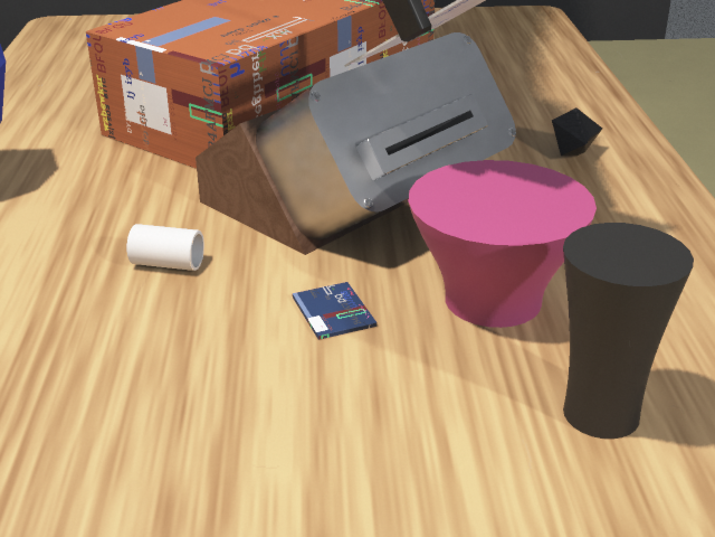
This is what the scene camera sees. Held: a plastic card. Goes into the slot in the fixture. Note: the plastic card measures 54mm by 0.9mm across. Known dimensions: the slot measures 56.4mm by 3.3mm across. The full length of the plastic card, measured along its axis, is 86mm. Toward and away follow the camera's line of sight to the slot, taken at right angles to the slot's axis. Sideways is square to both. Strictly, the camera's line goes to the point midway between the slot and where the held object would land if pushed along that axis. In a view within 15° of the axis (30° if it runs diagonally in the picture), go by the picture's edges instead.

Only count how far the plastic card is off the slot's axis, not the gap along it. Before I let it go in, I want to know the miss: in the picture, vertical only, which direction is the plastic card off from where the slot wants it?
Up
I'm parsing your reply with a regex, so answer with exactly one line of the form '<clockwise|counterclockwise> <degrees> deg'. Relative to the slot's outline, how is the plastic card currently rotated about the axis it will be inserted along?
counterclockwise 2 deg
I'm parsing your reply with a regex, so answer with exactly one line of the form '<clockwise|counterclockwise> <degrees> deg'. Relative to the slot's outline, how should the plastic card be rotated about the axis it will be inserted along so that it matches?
clockwise 2 deg
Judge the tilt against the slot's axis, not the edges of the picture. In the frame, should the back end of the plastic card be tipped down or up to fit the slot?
up
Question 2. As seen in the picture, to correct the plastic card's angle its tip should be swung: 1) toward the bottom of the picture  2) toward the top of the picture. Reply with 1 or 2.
1
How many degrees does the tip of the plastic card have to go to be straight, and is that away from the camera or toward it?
5°, toward the camera
